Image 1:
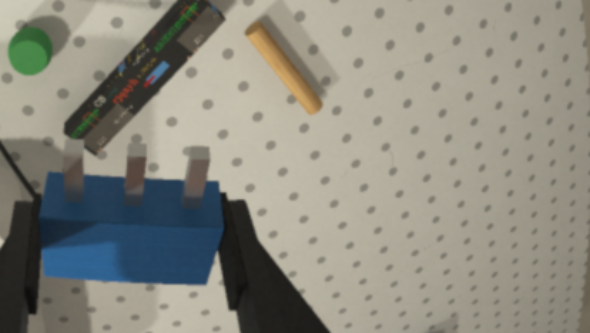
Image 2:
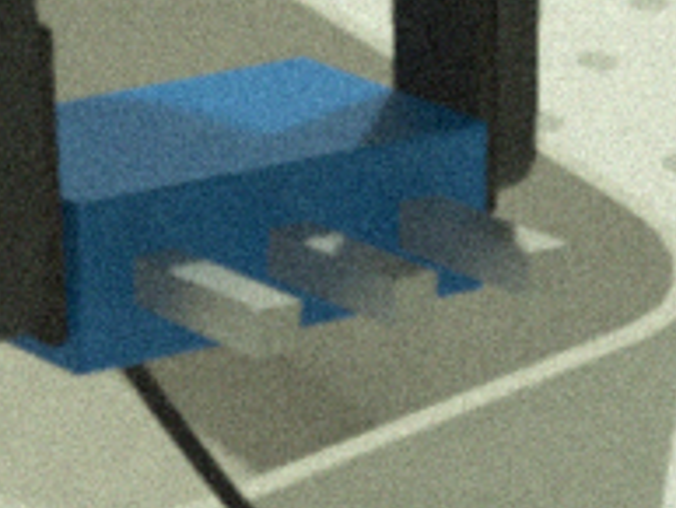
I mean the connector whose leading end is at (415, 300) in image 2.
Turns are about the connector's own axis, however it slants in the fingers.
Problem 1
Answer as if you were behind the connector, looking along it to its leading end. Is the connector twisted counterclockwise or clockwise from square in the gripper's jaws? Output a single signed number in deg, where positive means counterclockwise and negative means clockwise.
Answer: +5
